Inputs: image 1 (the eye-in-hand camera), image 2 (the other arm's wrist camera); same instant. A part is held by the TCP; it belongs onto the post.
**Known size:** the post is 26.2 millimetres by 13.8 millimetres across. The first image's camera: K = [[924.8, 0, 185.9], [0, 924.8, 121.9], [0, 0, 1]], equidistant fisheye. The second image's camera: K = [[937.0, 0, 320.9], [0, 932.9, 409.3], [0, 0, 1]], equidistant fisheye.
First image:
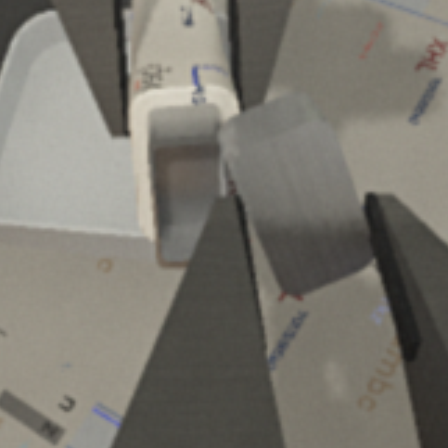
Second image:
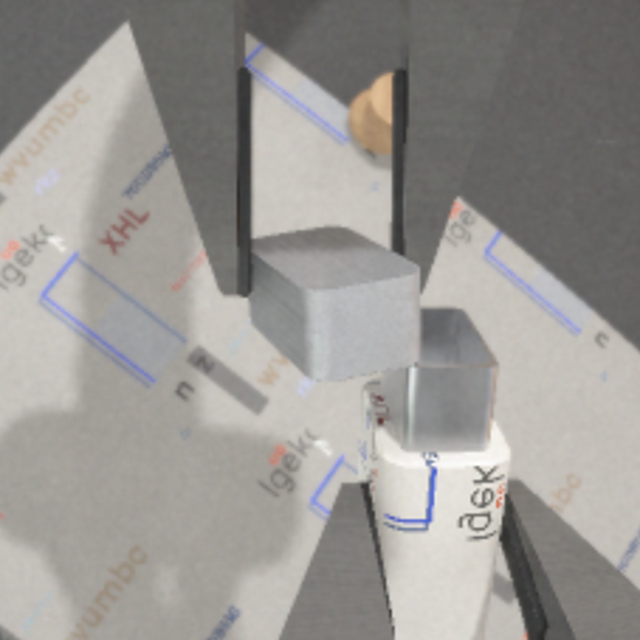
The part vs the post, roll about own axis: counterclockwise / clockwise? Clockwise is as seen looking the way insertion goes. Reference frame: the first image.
Counterclockwise
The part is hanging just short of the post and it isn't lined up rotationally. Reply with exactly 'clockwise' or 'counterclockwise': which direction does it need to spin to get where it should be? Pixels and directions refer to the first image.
clockwise
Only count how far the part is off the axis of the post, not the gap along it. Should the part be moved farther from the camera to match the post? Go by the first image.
Yes
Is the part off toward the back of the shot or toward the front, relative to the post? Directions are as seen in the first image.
Toward the front
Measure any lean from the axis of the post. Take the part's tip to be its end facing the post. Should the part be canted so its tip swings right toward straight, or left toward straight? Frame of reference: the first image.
Right
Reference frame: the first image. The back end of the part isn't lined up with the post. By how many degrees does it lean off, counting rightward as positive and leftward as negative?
+4.5°
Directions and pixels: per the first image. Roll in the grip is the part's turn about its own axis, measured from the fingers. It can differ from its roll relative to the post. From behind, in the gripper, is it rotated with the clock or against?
against
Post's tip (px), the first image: (191, 204)
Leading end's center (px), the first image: (288, 177)
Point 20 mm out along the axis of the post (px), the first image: (197, 265)
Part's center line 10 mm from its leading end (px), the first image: (302, 203)
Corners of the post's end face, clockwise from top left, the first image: (146, 139), (227, 133), (233, 264), (157, 270)
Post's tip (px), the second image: (438, 335)
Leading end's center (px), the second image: (331, 338)
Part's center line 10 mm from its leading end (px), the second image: (327, 275)
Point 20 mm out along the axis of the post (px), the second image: (446, 210)
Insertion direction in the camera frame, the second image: [-0.02, 0.90, 0.43]
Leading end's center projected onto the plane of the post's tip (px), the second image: (331, 346)
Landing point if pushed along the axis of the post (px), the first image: (287, 173)
